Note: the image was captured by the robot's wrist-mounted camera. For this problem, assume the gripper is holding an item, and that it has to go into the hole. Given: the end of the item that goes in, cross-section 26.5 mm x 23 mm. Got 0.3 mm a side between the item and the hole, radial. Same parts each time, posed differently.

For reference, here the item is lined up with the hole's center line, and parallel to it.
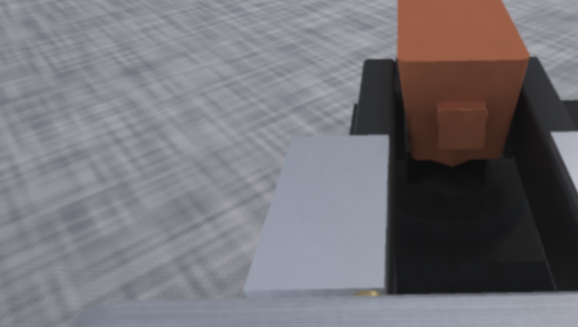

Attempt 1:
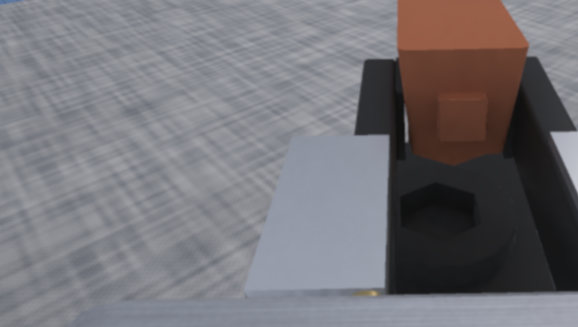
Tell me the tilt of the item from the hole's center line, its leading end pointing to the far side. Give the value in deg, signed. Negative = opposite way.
-2
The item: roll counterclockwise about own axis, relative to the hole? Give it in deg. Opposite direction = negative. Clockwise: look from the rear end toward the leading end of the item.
-1

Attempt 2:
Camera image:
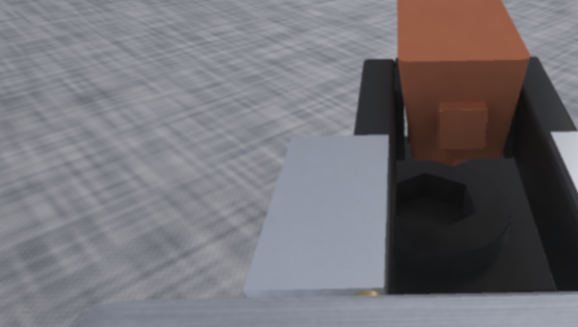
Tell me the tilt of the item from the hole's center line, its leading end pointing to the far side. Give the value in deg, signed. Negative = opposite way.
4
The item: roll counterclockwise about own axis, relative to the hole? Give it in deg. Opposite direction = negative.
-5

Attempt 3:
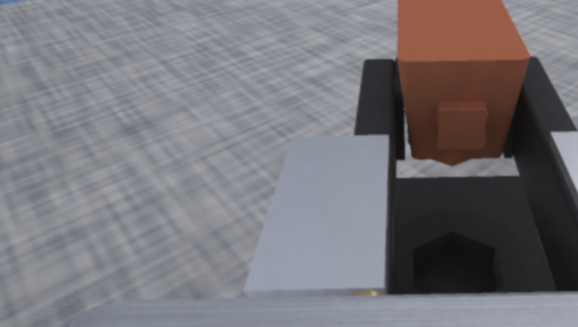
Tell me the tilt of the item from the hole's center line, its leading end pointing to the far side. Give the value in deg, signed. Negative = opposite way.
0
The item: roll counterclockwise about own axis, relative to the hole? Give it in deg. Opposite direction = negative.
0

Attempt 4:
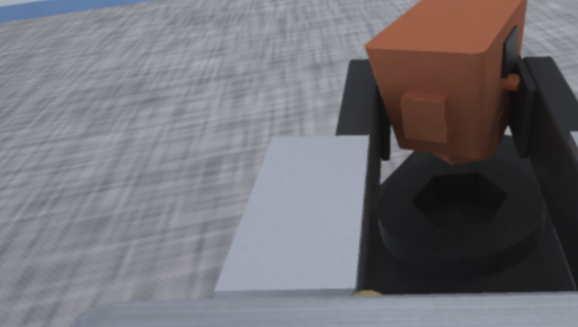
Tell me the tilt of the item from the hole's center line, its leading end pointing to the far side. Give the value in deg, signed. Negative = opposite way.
0
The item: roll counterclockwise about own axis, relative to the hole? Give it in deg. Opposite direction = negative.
8

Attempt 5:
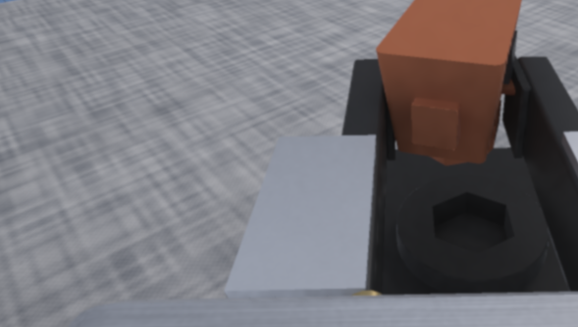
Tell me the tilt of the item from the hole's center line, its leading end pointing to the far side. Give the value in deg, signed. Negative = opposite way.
0
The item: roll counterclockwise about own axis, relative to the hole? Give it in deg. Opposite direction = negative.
-16

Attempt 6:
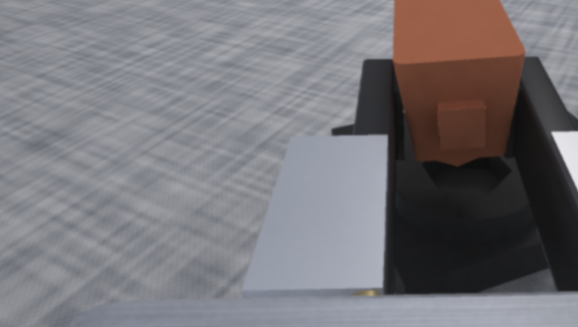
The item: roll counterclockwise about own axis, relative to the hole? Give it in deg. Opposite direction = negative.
-20

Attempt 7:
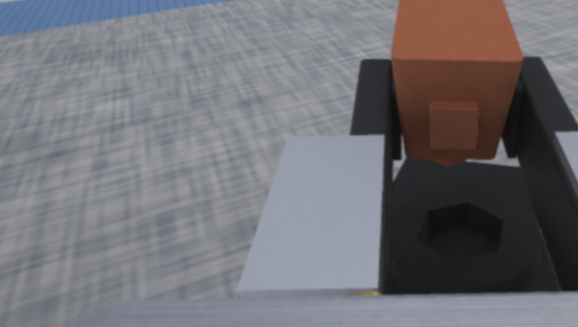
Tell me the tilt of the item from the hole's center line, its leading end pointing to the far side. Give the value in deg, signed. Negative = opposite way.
4
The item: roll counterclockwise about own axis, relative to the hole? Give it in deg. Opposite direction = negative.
14
